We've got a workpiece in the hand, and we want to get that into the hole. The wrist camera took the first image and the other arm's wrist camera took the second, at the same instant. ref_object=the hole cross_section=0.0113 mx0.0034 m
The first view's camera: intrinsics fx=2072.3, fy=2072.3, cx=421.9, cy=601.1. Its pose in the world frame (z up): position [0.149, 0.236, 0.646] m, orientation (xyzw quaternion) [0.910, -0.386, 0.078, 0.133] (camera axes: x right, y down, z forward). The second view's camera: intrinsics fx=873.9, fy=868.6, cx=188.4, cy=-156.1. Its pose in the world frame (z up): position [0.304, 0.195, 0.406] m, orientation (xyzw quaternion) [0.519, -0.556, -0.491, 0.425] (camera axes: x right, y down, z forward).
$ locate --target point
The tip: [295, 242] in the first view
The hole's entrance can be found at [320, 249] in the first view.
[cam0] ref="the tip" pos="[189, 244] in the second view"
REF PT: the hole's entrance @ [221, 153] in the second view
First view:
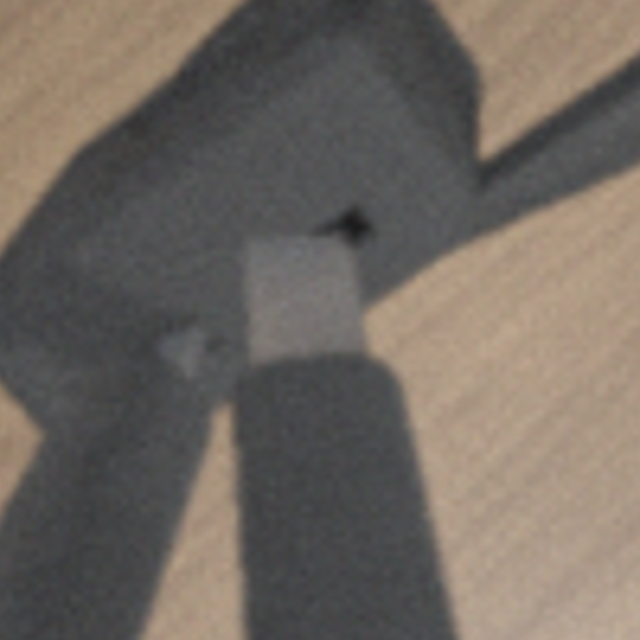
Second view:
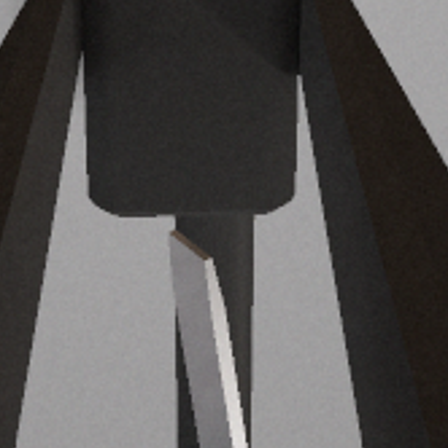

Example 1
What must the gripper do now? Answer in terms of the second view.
Swing the workpiece's back end 8° left and 4° away from the camera, pivoting on its tip. Roll it 34° counterclockwise, as seen from its back end. Shift the workpiece 5 mm right and 2 mm away from the camera. Then slide it straight in.
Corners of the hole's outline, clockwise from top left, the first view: [268, 266], [354, 206], [373, 232], [288, 292]
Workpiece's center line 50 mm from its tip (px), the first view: [326, 475]
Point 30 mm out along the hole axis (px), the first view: [294, 345]
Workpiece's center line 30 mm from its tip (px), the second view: [219, 426]
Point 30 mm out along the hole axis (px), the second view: [220, 333]
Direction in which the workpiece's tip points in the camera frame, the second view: [-0.15, -0.98, -0.16]
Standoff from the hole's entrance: 13 mm
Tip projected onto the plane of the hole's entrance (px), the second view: [189, 161]
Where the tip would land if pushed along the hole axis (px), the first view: [307, 205]
